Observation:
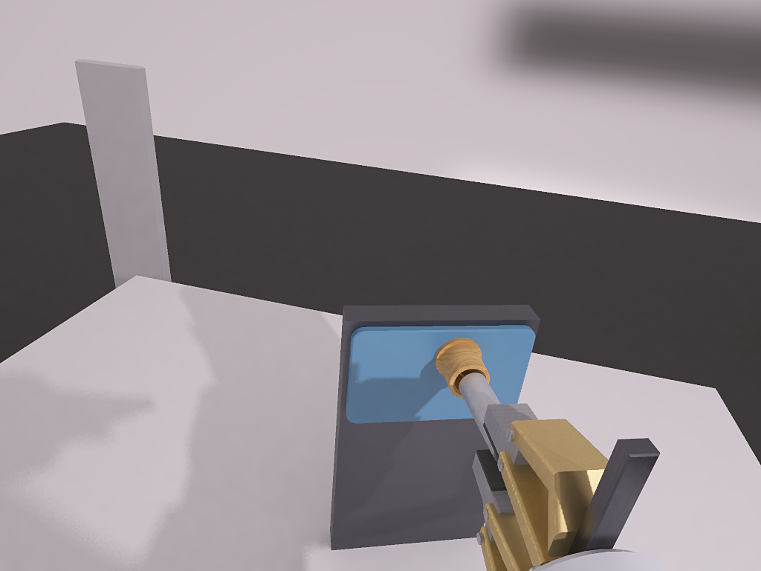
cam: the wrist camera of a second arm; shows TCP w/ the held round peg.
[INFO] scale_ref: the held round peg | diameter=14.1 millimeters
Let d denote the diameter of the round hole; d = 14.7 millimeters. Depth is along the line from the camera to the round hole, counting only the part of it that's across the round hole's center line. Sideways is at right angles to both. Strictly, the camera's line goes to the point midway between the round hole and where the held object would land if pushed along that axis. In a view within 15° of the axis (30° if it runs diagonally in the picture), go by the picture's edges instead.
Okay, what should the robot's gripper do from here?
Tilt the held round peg's back end 2° left, pivoting on its tip. Shift the held round peg 0.08 cm left and 0.05 cm towards the camera. Then push it straight in.
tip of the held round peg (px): (472, 384)
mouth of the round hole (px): (469, 382)
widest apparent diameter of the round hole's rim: 29 px
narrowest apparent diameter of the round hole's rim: 22 px
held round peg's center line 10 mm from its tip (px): (479, 397)
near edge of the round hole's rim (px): (464, 372)
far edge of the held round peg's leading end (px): (477, 393)
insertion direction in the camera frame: [-0.15, -0.47, 0.87]
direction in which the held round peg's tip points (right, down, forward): [-0.18, -0.45, 0.88]
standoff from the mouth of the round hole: 0.14 cm
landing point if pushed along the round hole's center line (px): (471, 382)
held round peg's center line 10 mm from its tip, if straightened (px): (479, 397)
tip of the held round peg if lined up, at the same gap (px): (470, 384)
